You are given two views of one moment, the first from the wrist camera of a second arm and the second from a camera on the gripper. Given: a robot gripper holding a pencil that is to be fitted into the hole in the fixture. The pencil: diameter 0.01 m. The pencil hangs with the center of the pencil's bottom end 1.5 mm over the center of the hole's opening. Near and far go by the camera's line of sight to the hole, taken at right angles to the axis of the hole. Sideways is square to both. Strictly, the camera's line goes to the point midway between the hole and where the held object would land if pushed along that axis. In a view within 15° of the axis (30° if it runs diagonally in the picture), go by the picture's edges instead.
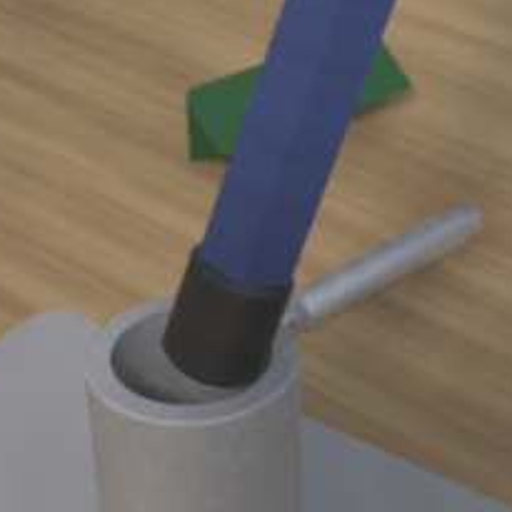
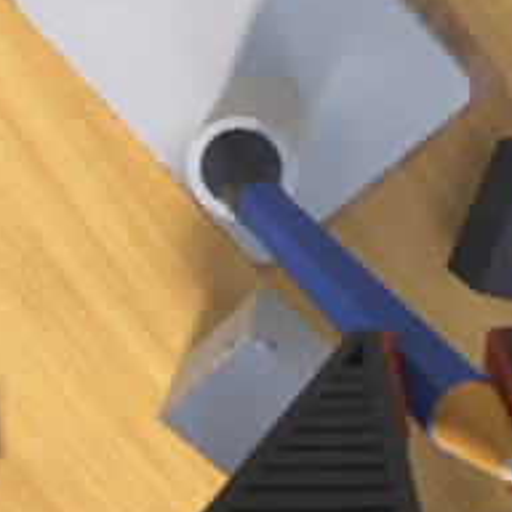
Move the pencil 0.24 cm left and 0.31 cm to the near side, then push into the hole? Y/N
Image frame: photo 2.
No. Tilt the pencil's rear end 18° left and 10° to the far side, pivoting on its leading end. Then make that move, and push it straight in.

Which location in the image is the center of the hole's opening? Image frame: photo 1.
(191, 354)

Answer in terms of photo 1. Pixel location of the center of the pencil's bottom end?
(209, 362)

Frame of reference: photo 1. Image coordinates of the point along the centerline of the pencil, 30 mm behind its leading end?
(310, 80)

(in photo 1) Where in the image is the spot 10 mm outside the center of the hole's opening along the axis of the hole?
(186, 269)

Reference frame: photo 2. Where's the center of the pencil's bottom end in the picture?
(246, 189)

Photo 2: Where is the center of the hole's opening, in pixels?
(240, 168)

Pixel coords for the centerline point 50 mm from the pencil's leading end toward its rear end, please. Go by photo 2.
(327, 273)

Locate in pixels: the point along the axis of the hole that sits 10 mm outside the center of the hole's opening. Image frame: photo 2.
(234, 183)

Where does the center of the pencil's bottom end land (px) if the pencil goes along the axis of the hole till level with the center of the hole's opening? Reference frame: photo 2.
(247, 187)

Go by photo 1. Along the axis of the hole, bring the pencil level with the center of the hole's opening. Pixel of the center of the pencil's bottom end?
(210, 375)

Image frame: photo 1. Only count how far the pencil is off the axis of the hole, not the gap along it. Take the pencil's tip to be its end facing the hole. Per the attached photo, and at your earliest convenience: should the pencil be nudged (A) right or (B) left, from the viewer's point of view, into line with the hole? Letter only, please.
B

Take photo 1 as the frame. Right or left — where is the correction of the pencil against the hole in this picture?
Left

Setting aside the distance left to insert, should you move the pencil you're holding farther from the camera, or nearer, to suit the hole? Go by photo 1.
Farther
